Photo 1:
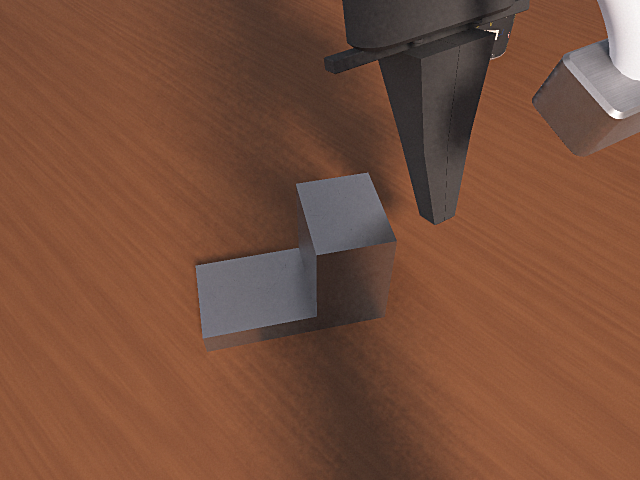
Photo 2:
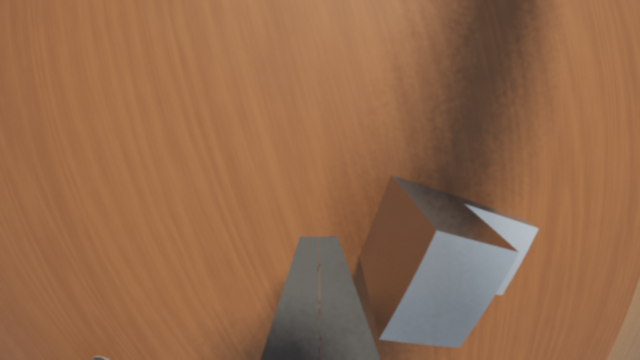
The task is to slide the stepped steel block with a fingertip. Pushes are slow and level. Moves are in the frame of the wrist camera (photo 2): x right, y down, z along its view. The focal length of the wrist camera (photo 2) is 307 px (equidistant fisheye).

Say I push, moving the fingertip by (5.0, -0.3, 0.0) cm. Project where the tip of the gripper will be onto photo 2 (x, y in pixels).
(438, 236)

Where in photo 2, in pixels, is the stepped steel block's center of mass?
(442, 254)

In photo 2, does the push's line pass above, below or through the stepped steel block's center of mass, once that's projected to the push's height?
Above it

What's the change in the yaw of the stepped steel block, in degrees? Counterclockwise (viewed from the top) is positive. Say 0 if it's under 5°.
-11
